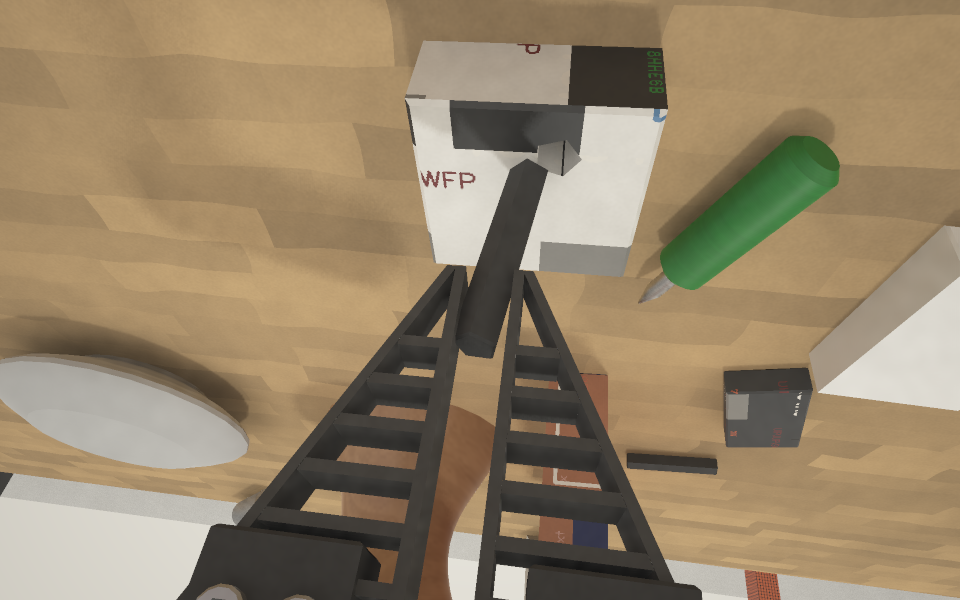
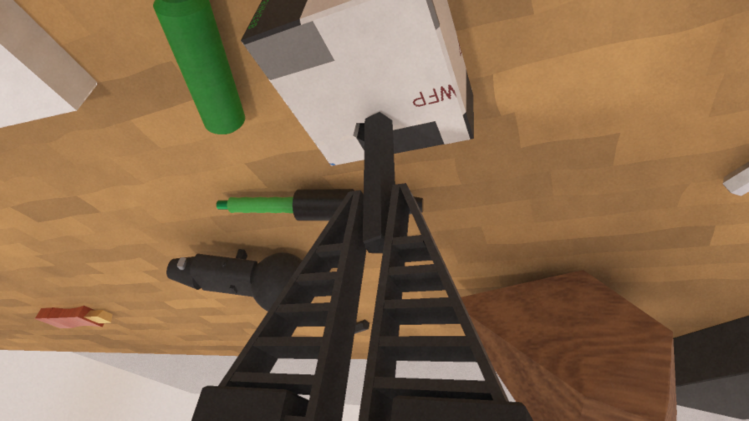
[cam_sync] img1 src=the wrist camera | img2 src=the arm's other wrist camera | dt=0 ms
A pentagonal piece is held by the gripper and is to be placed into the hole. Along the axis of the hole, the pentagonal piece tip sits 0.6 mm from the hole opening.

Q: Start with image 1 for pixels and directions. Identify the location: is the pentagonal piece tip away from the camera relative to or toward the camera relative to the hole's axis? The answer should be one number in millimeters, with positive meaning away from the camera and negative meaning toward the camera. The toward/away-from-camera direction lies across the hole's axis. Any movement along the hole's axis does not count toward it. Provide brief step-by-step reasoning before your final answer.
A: Image 1: leading end at (530, 173), hole at (557, 158)
Image 2: leading end at (378, 121), hole at (367, 132)
Let g be the gap along the axis, d the offset away from image 1's camera, and s the offset to the right in image 1
s ≈ -4.3 mm
In image 1 it looks 2.7 mm out along the axis: 0.66 g + 0.75 d + 0.02 s = 2.7
In image 2 it looks -3.0 mm out along the axis: 0.71 g - 0.61 d + 0.35 s = -3.0
Solving: g = 0.6 mm, d = 3.2 mm
=> 3.2

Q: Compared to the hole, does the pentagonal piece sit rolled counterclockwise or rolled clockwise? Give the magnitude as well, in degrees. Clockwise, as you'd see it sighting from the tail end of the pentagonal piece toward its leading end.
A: 27 degrees counterclockwise

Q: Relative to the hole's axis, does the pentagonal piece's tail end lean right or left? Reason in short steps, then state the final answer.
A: Leading end at (530, 173)
30 mm back along its center line: (485, 314)
If it were straight, that would be at (513, 319)
The difference has a component of 29.2 px left
At about 7.0 px/mm, that's 29.2 / 7.0 = 4.2 mm
Its tail end leans asin(4.2 / 30) = 8° that way, so its leading end points right
=> left
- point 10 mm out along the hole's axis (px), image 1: (553, 201)
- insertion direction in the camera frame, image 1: [0.13, -0.82, 0.56]
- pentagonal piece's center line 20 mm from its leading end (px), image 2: (379, 184)
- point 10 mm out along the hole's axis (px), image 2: (361, 162)
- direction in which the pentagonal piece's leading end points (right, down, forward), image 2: [0.00, -0.80, 0.61]
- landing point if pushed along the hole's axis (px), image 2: (378, 120)
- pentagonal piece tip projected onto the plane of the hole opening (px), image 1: (530, 170)
